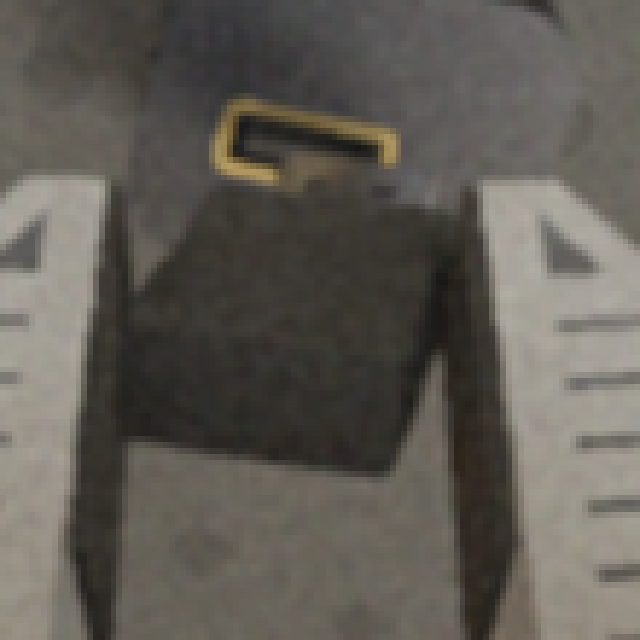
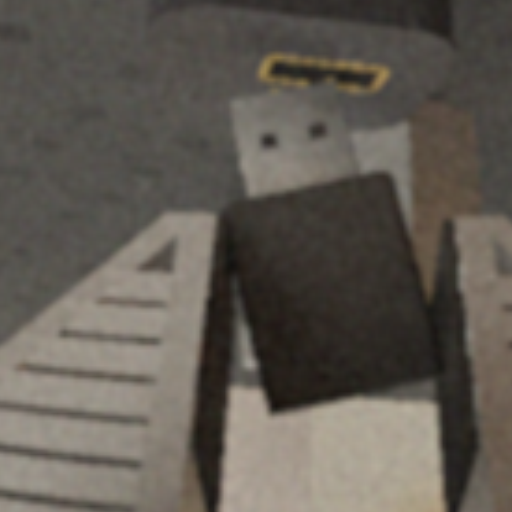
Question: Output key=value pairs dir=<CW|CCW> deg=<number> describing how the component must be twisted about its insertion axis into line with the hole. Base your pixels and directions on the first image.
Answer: dir=CW deg=13
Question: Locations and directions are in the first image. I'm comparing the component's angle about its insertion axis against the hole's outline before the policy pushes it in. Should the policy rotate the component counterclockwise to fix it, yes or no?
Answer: No.
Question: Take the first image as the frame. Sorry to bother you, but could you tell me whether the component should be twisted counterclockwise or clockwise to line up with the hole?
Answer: Clockwise
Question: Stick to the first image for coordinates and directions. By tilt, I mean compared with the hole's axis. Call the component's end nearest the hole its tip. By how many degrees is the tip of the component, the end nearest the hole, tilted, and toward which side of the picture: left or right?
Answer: 13° to the right
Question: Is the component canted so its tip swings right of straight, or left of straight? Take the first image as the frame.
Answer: Right
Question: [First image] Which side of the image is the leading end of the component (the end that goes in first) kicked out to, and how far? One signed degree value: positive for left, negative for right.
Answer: -13°
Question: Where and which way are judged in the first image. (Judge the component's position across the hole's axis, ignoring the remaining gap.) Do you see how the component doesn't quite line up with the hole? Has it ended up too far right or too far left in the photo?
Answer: It's ended up too far right.
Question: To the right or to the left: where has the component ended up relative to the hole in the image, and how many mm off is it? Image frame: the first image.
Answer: To the right, 4.4 mm
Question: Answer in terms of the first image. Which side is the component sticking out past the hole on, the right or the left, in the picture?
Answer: right
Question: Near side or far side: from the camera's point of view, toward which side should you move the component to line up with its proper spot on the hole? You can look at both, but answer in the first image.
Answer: Near side
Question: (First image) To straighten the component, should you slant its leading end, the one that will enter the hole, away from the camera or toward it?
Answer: toward
